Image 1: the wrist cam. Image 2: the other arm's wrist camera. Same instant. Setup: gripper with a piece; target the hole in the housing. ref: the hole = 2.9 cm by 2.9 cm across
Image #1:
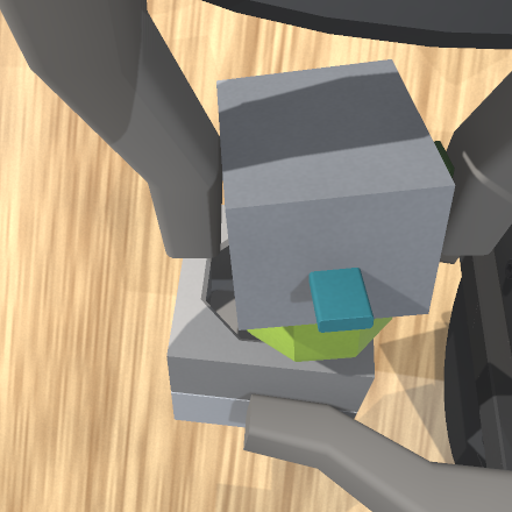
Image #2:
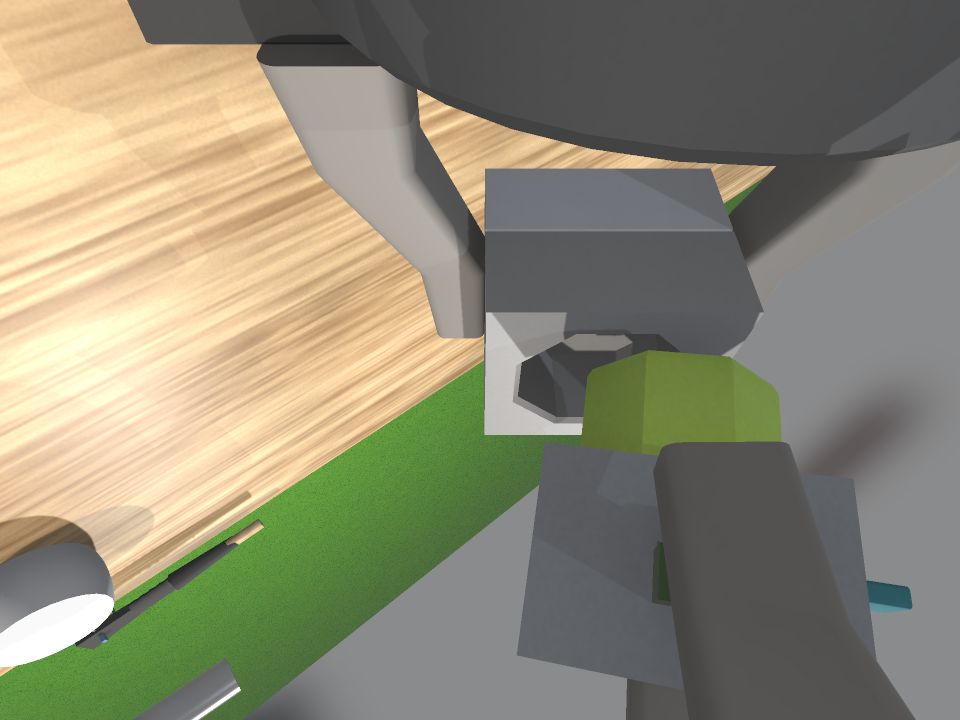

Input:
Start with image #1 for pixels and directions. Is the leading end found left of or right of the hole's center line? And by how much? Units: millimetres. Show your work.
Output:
Leading end at (314, 308), hole at (274, 281)
Gap along the axis ≈ 6.2 mm
Pushed straight in, it lands at (310, 323)
Its miss has a component of 43.8 px right
Scale that way ≈ 4.74 px/mm
Offset = 43.8 / 4.74 = 9.2 mm
Answer: Right, 9.2 mm

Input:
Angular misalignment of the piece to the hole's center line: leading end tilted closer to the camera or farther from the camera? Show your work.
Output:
If it were straight, the piece would be seen about 33° from end-on
It's seen about 43° from end-on
Its rear end leans 43 - 33 = 10° farther from the camera, so its leading end points closer to the camera
Answer: Closer

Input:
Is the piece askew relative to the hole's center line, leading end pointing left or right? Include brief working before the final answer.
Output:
Leading end at (314, 308)
30 mm back along its center line: (317, 186)
If it were straight, that would be at (340, 209)
The difference has a component of 27.3 px left
At about 6.2 px/mm, that's 27.3 / 6.2 = 4.4 mm
Its rear end leans asin(4.4 / 30) = 8° that way, so its leading end points right
Answer: Right

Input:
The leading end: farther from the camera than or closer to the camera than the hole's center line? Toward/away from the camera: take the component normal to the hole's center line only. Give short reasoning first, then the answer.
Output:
Image #1: leading end at (314, 308), hole at (274, 281)
Image #2: leading end at (673, 391), hole at (599, 384)
Let g be the gap along the axis, d the offset away from image #1's camera, and s the offset to the right in image #1
s ≈ 9.2 mm
In image #1 it looks -4.1 mm out along the axis: 0.57 g + 0.82 d - 0.05 s = -4.1
In image #2 it looks 2.7 mm out along the axis: 0.86 g - 0.19 d - 0.47 s = 2.7
Solving: g = 6.2 mm, d = -8.8 mm
Answer: Closer
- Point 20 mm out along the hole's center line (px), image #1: (283, 222)
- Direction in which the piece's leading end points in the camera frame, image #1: [0.13, 0.70, 0.71]
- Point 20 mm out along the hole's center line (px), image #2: (614, 490)
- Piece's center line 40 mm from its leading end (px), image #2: (667, 668)
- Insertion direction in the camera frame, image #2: [0.00, -0.83, 0.56]
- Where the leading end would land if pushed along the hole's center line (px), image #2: (666, 360)

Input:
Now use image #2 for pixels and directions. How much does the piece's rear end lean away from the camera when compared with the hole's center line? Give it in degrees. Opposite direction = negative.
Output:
4

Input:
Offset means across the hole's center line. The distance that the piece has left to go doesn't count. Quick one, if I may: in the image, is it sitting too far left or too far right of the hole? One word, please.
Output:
right

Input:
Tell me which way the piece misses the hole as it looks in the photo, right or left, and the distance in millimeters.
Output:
Right, 11.9 millimeters
